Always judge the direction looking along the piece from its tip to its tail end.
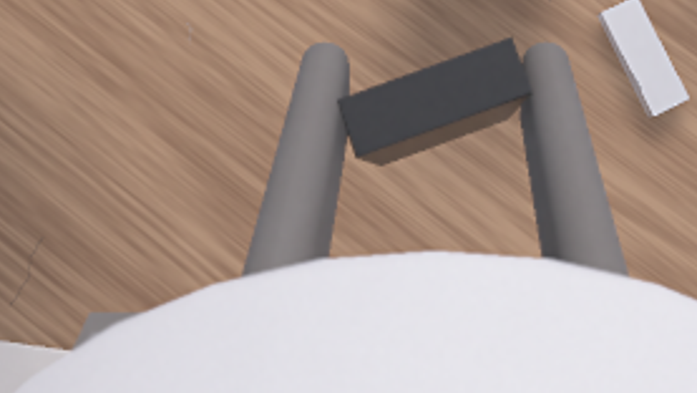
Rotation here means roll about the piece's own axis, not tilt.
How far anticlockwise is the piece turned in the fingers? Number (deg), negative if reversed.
-20
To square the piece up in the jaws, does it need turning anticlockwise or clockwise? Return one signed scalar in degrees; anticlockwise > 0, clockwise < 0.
+20
